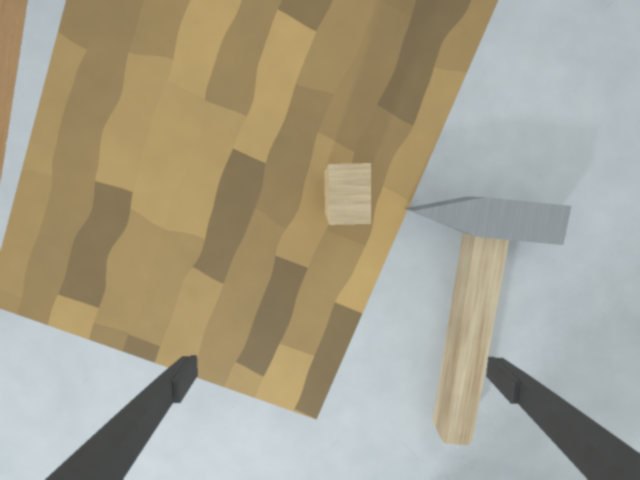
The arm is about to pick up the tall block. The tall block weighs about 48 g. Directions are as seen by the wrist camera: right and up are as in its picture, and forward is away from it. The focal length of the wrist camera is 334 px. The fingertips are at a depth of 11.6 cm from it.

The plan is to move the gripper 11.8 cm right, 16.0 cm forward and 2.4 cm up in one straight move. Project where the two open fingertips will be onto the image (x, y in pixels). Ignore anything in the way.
(412, 262) and (532, 263)

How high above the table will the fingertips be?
2.1 cm

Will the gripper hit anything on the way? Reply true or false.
false

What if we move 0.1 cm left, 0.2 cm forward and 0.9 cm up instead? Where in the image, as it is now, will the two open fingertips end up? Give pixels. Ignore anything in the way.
(196, 336) and (479, 337)

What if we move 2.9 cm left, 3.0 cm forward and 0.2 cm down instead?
(156, 343) and (386, 344)

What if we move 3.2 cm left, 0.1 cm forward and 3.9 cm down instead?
(107, 477) and (395, 477)

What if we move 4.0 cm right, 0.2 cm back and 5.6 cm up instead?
(314, 202) and (605, 205)

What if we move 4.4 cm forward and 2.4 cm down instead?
(231, 380) and (440, 381)

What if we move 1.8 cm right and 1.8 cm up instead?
(250, 312) and (538, 313)

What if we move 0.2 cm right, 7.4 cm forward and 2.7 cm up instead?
(250, 268) and (425, 270)
